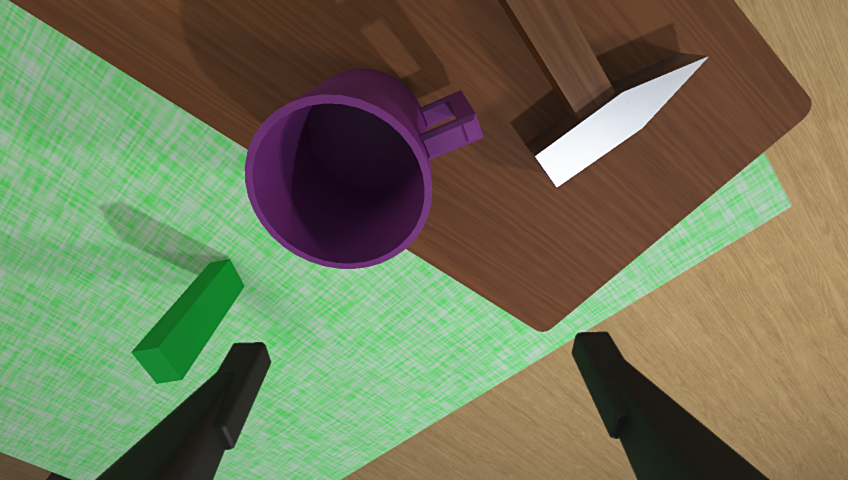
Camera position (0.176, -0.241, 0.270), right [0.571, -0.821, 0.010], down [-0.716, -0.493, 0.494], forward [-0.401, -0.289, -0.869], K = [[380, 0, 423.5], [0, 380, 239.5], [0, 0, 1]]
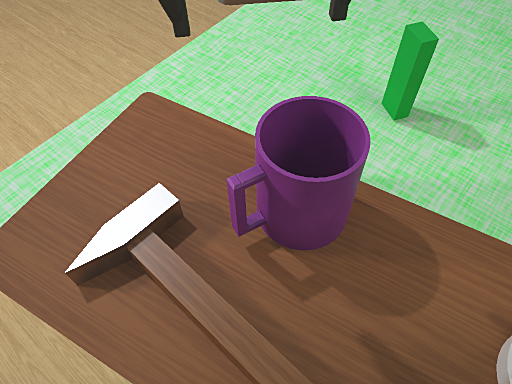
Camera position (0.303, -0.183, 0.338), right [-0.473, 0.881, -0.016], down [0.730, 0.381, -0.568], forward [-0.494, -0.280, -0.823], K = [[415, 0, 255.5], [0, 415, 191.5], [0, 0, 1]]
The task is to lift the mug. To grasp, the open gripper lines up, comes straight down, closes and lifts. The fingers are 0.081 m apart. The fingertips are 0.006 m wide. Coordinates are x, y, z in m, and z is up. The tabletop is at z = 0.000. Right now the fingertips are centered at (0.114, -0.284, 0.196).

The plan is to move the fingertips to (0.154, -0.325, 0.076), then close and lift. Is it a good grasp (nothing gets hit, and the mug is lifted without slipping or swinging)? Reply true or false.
false

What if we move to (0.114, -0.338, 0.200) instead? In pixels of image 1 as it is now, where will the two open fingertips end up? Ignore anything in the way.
(433, 437) and (706, 429)
